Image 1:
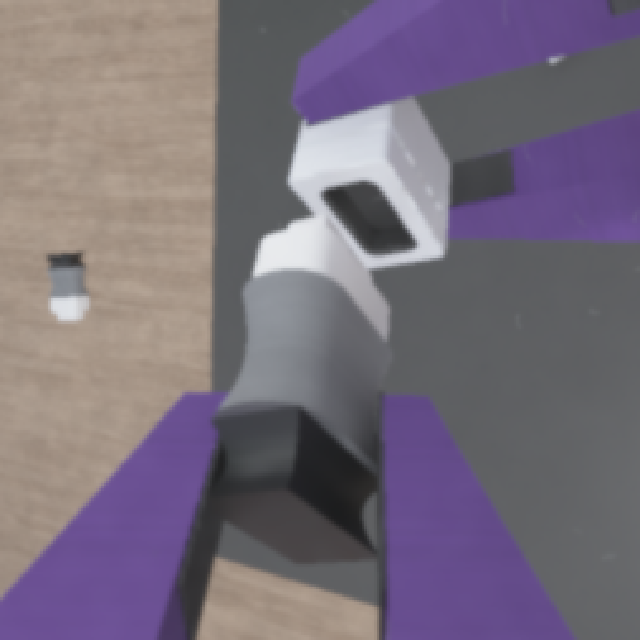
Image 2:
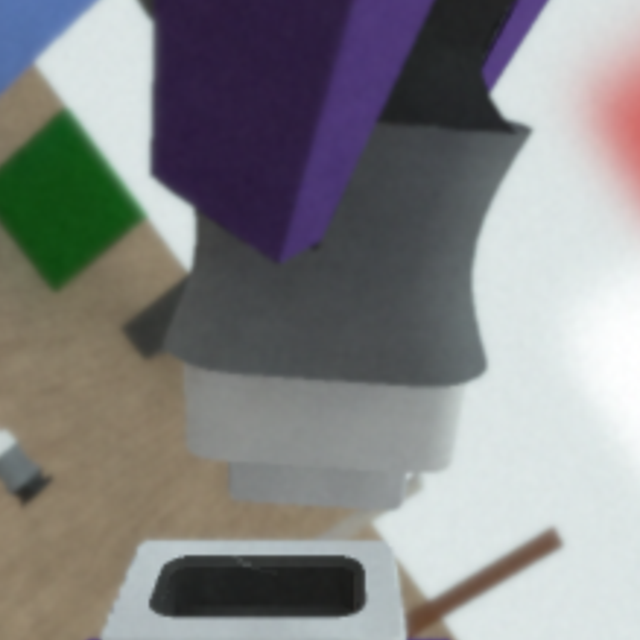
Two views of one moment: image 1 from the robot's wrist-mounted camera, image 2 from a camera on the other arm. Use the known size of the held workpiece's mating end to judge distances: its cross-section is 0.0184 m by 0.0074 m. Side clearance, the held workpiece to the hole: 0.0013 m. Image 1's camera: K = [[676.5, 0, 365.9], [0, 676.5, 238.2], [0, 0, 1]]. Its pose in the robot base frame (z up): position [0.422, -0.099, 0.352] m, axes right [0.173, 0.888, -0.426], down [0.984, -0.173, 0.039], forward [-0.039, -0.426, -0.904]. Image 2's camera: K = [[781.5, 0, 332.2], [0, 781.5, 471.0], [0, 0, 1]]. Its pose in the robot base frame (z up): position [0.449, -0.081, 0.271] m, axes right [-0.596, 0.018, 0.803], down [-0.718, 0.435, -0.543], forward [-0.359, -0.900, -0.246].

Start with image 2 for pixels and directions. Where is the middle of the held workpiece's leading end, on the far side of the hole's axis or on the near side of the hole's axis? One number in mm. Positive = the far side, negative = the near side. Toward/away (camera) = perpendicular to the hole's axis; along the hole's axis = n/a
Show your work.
Image 2: tip at (316, 488), hole at (260, 584)
Image 1: tip at (332, 250), hole at (370, 221)
Let g be the gap along the axis, d the offset away from image 2's camera, and s the offset to the right in image 2
s ≈ 6.3 mm
In image 2 it looks 9.8 mm out along the axis: 0.83 g + 0.56 d - 0.02 s = 9.8
In image 1 it looks -6.0 mm across the axis (right is positive): -0.83 d - 0.56 s = -6.0
Solving: g = 9.9 mm, d = 3.0 mm
=> 3.0
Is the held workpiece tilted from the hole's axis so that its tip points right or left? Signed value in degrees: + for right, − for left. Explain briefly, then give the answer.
Tip at (316, 488)
20 mm back along its center line: (330, 307)
If it were straight, that would be at (314, 301)
The difference has a component of 15.1 px right
At about 10.54 px/mm, that's 15.1 / 10.54 = 1.4 mm
Its tail end leans asin(1.4 / 20) = 4° that way, so its tip points left
=> -4
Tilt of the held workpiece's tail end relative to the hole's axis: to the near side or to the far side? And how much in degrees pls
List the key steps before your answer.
If it were straight, the held workpiece would be seen about 63° from end-on
It's seen about 58° from end-on
Its tail end leans 63 - 58 = 5° to the near side, so its tip points to the far side
=> 5° to the near side
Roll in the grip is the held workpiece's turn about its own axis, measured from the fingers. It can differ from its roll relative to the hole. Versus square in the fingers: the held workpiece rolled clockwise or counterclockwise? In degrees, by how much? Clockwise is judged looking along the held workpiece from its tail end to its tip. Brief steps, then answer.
Across its tip, its midline runs from (234, 482) to (397, 493)
Square in the fingers, that would run from (246, 465) to (391, 512)
So it's rolled about 26° counterclockwise
=> 26° counterclockwise
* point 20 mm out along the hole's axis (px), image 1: (357, 315)
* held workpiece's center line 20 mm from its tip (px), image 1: (318, 349)
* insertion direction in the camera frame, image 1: [0.11, -0.81, 0.57]
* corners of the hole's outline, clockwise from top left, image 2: (172, 559), (355, 559), (358, 611), (154, 611)
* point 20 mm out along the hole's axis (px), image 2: (252, 412)
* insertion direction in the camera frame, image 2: [0.00, 0.90, 0.44]
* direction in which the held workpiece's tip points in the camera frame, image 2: [-0.08, 0.86, 0.50]
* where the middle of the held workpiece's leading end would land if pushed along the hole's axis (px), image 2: (317, 567)
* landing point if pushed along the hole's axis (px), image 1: (340, 205)
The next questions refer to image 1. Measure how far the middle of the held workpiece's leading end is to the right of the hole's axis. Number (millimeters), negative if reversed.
-6.1
